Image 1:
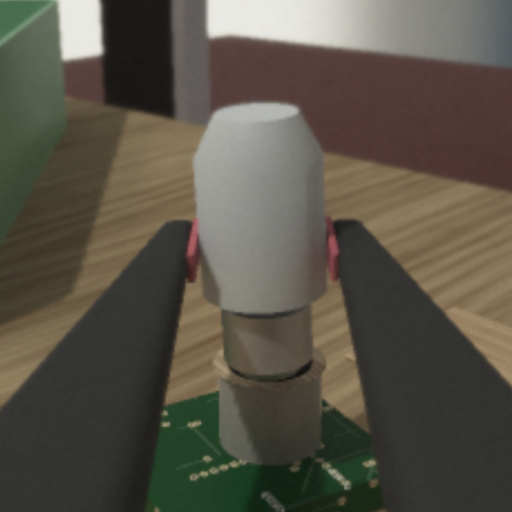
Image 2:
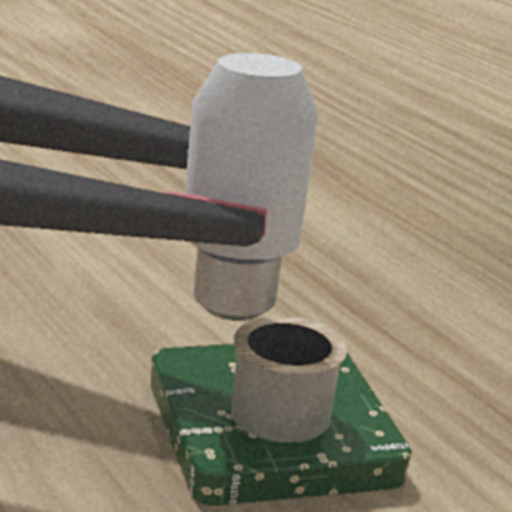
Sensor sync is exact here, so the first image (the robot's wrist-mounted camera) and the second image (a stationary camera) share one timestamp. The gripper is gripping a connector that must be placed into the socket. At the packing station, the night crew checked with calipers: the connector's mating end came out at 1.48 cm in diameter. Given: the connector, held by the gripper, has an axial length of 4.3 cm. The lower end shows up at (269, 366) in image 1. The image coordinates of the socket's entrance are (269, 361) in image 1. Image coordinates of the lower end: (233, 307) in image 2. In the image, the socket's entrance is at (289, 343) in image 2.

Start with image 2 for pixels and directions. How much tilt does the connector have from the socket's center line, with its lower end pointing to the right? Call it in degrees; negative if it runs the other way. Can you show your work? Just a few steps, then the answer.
Lower end at (233, 307)
30 mm back along its center line: (251, 144)
If it were straight, that would be at (249, 146)
The difference has a component of 1.6 px to the right
At about 6.09 px/mm, that's 1.6 / 6.09 = 0.3 mm
Its tail end leans asin(0.3 / 30) = 1° that way, so its lower end points to the left
Answer: -1
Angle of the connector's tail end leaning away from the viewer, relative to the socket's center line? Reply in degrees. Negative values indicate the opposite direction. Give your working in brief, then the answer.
Lower end at (233, 307)
30 mm back along its center line: (251, 144)
If it were straight, that would be at (249, 146)
The difference has a component of 2.6 px away from the viewer
At about 2.16 px/mm, that's 2.6 / 2.16 = 1.2 mm
Its tail end leans asin(1.2 / 30) = 2° that way, so its lower end points toward the viewer
Answer: 2
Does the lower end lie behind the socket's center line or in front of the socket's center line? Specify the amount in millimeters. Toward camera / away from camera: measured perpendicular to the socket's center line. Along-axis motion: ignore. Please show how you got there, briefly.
Image 2: lower end at (233, 307), socket at (289, 343)
Image 1: lower end at (269, 366), socket at (269, 361)
Let g be the gap along the axis, d the offset away from image 2's camera, and s the offset to the right in image 2
s ≈ -10.7 mm
In image 2 it looks 5.1 mm out along the axis: 0.87 g + 0.5 d + 0.02 s = 5.1
In image 1 it looks -0.1 mm across the axis (right is positive): -0.98 d - 0.19 s = -0.1
Solving: g = 4.9 mm, d = 2.2 mm
Answer: 2.2 mm behind
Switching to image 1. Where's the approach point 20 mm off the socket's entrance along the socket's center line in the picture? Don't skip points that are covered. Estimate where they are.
(269, 256)
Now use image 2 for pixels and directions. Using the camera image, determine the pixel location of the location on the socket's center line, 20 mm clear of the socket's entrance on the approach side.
(303, 241)
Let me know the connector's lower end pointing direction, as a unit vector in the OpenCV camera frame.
[-0.07, 0.85, 0.52]
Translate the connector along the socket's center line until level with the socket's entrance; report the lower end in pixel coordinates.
(231, 331)
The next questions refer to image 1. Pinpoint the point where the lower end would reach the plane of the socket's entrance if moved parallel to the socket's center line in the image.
(269, 391)
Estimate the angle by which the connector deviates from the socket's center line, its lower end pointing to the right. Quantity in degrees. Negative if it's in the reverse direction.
2
